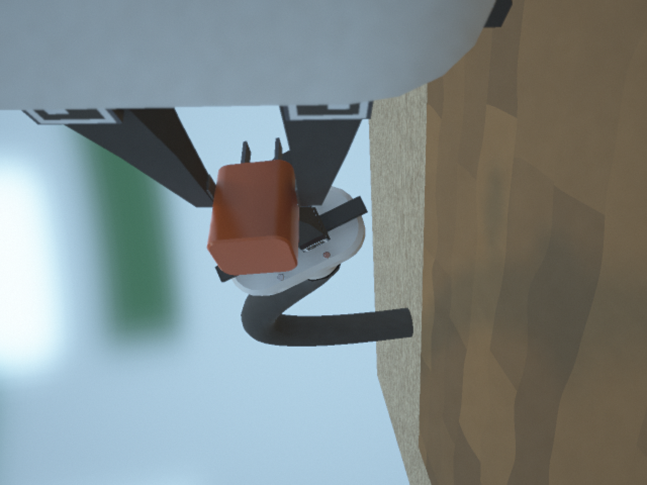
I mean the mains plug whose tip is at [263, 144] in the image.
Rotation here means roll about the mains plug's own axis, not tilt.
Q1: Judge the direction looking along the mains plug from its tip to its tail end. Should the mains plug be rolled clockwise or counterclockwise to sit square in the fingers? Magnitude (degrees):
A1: Counterclockwise, 7.0°

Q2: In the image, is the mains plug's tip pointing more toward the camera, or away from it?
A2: Away

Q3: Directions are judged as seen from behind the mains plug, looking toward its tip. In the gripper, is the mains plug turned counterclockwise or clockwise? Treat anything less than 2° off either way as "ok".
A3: Counterclockwise

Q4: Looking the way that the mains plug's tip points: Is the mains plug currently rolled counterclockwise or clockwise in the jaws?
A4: Counterclockwise

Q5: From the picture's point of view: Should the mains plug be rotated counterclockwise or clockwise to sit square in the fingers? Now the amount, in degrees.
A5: Clockwise, 7.0°
